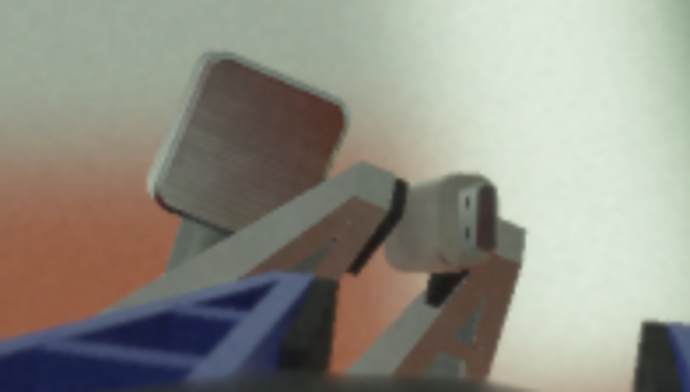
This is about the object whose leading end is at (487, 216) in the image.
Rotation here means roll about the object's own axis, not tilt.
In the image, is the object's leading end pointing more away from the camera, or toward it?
Toward
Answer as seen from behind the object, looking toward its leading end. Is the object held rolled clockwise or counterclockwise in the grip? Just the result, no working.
Clockwise
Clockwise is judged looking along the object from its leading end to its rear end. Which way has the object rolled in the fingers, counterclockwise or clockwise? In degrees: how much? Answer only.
Counterclockwise, 19°
